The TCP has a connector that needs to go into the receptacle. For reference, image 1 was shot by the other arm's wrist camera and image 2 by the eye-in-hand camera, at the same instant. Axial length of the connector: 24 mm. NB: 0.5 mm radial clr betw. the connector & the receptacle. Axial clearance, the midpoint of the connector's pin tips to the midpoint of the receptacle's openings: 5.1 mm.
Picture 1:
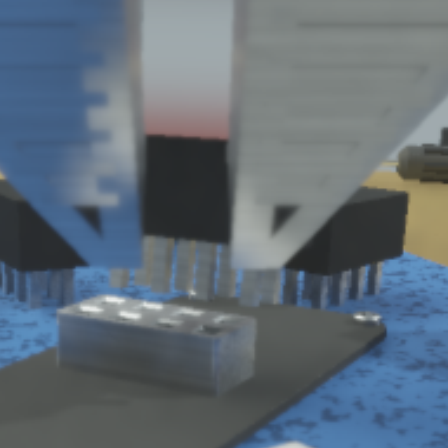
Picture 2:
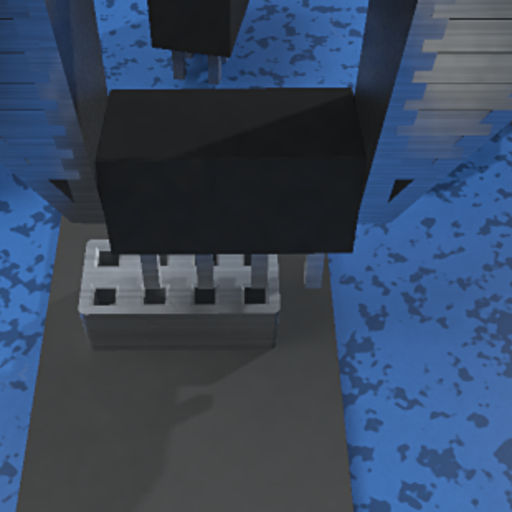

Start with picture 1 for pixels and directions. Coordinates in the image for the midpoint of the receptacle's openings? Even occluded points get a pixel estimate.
x=156, y=314
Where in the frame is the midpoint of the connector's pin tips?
x=193, y=294
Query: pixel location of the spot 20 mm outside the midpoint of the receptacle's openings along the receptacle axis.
x=158, y=195
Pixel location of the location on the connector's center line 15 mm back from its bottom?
x=201, y=200
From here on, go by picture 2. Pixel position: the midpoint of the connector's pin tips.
x=232, y=265
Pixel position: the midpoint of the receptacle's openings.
x=180, y=274
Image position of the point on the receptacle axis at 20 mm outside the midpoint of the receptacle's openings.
x=171, y=179
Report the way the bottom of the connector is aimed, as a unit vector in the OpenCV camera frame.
[0.01, 0.63, 0.78]
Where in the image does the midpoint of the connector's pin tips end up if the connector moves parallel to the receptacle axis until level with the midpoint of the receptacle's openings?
x=232, y=286
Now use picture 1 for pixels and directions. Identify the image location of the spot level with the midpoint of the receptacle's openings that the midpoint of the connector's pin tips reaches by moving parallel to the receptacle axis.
x=192, y=325
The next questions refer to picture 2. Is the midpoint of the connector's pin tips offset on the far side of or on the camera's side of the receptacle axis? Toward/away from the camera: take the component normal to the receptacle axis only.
camera's side
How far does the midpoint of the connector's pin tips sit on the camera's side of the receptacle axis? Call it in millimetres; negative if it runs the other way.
3.0
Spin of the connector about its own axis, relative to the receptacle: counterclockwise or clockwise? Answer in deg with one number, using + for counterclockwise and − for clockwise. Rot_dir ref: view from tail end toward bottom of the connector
0
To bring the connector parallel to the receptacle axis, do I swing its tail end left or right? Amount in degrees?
0 degrees
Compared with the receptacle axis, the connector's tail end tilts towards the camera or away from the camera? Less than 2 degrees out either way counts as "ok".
away
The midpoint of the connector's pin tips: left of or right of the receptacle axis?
right
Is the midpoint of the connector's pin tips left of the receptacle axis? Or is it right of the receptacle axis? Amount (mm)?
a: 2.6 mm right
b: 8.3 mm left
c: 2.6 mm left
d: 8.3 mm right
d
